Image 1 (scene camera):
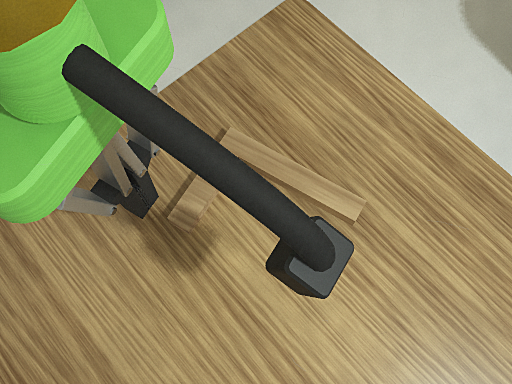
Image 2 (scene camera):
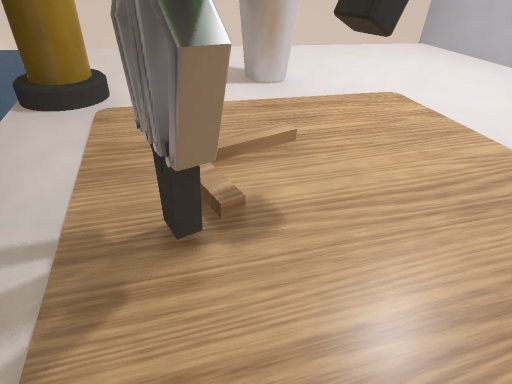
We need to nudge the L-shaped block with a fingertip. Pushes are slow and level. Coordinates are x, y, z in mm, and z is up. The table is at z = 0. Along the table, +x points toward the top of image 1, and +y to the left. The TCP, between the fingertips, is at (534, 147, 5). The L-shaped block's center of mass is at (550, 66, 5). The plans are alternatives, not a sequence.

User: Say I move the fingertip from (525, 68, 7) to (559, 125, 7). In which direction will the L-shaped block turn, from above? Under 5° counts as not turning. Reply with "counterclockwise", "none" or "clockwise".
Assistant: clockwise

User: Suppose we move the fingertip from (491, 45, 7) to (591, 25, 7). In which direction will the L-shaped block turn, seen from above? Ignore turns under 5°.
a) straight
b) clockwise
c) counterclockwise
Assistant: c

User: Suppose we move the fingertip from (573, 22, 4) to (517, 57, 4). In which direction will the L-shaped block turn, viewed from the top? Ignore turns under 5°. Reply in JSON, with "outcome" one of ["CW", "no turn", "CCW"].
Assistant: {"outcome": "CW"}

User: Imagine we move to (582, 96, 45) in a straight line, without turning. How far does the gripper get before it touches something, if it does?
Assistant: All the way

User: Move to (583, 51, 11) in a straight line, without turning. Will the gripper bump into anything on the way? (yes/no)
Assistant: yes

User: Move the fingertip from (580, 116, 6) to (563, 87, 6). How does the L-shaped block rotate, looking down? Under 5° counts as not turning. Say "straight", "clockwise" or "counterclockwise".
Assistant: straight

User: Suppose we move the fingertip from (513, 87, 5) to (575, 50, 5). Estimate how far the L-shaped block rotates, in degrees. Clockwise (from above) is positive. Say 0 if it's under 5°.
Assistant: 0

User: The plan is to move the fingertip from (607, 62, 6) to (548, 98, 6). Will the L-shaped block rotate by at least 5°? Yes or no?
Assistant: Yes

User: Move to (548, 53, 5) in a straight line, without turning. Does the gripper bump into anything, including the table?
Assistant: Yes

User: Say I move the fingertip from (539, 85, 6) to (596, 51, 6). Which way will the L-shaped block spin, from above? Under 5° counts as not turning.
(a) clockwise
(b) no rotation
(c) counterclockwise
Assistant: a

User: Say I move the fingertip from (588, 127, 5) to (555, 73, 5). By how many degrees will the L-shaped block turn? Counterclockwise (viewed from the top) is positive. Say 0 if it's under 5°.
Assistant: 0

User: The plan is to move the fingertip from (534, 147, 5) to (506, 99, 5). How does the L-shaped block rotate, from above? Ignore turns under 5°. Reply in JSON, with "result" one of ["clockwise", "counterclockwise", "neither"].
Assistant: {"result": "counterclockwise"}

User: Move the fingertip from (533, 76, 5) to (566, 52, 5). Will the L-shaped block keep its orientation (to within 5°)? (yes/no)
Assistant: yes

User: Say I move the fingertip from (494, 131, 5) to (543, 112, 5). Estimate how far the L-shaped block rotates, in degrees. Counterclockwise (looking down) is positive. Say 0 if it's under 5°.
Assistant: -17
